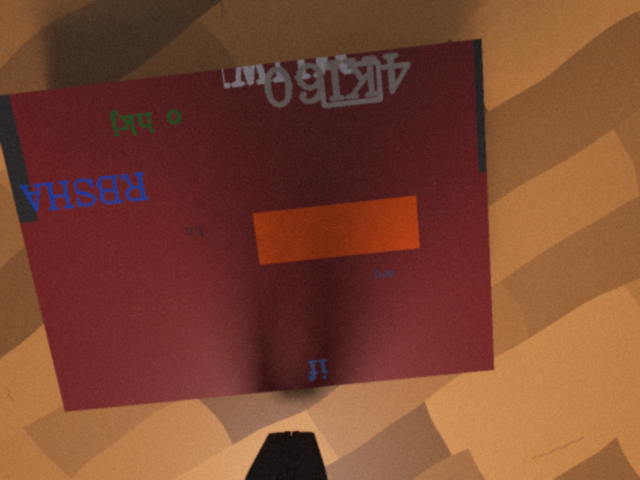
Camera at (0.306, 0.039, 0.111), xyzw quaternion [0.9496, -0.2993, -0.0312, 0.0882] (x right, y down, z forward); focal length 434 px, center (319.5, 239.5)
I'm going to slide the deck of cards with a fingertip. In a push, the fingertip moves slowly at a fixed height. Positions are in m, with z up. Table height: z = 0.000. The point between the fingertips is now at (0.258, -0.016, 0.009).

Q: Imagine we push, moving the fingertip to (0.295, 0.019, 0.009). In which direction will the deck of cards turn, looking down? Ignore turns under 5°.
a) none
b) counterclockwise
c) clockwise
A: b

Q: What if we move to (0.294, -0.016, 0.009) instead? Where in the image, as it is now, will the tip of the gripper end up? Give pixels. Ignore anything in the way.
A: (408, 366)

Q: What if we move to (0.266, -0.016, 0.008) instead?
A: (316, 422)
